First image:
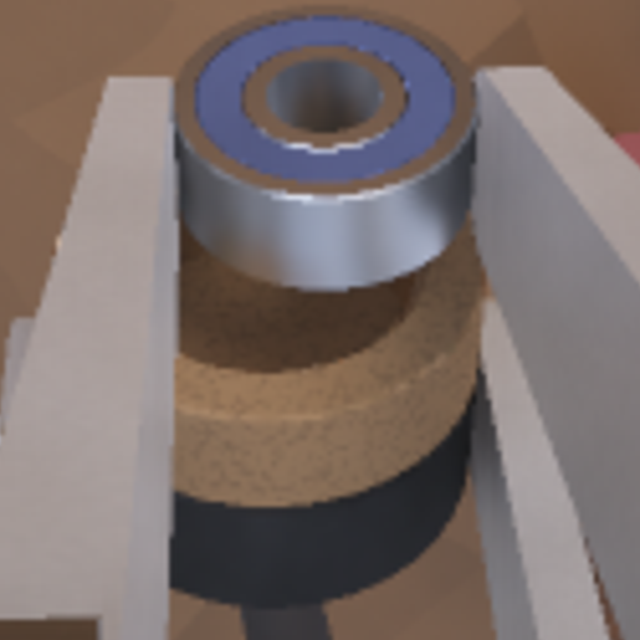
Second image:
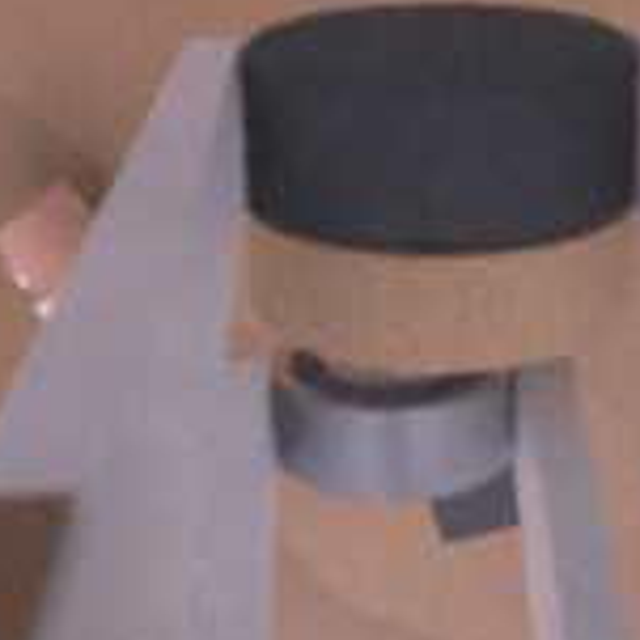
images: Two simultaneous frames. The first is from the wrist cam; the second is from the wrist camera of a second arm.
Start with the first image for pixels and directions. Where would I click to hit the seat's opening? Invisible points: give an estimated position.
(269, 257)

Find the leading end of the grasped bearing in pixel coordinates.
(325, 184)

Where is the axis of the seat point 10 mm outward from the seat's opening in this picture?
(267, 168)

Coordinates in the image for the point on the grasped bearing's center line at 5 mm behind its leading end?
(324, 139)

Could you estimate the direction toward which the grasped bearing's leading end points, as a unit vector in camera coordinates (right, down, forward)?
[0.01, 0.71, 0.70]

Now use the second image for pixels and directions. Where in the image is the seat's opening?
(441, 295)

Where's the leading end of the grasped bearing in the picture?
(393, 359)

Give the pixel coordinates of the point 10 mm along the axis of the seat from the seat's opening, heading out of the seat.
(442, 387)

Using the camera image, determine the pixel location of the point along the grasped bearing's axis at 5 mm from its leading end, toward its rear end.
(395, 404)

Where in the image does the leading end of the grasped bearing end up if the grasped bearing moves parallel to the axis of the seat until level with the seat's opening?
(392, 293)

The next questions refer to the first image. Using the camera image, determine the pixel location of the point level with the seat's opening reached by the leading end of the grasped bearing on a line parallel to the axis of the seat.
(324, 247)

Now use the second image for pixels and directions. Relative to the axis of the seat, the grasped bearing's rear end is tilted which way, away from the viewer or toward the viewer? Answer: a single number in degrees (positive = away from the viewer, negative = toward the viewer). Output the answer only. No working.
-1

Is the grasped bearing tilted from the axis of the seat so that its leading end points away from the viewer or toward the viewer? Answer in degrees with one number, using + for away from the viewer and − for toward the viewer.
1

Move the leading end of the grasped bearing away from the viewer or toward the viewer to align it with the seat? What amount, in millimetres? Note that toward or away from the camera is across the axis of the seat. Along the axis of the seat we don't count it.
toward, 0.8 mm

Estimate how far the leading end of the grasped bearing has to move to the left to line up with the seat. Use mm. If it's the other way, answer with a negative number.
-4.8
